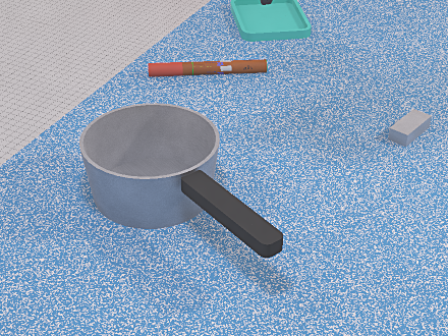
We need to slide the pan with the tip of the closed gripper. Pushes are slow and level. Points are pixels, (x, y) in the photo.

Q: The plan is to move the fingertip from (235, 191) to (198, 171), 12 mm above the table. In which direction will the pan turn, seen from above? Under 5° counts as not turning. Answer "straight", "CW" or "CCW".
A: CCW
